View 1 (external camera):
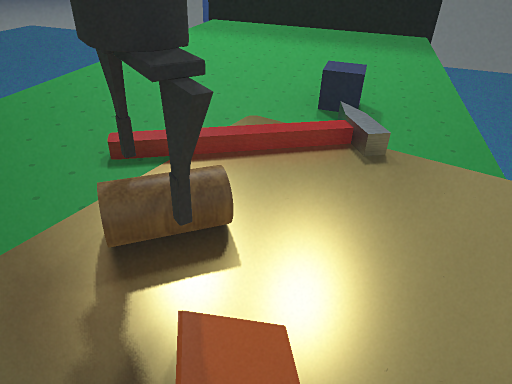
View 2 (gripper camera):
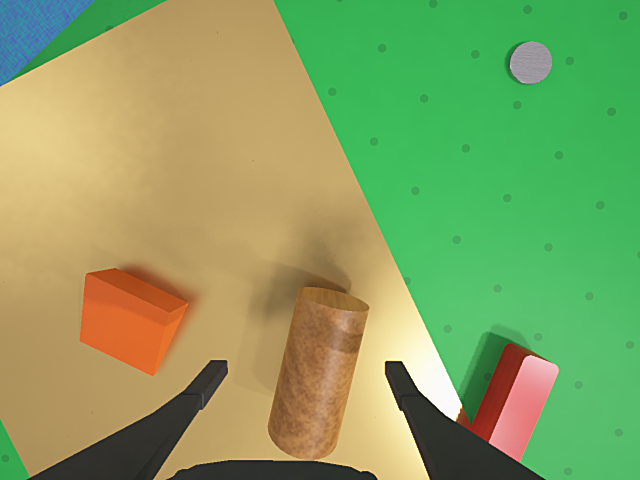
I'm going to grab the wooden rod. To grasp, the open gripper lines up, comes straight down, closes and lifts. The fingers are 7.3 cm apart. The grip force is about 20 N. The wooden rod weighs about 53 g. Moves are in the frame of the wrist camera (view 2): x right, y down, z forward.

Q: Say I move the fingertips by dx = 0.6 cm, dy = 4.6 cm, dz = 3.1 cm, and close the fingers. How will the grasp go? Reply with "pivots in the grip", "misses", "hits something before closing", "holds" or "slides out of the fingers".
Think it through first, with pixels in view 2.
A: Open fingertips: (256, 422) and (382, 423)
Their height above the table: 1.1 cm
Way in: clear.
The fingers overlap it by 2.8 cm from their tips.
They meet a corner or a slope.
That's too steep for friction to hold.
Answer: slides out of the fingers

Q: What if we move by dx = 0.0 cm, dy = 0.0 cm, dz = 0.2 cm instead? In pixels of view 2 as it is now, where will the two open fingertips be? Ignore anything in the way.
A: (229, 364) and (383, 365)

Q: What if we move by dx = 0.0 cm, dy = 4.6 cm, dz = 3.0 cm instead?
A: (245, 422) and (372, 423)
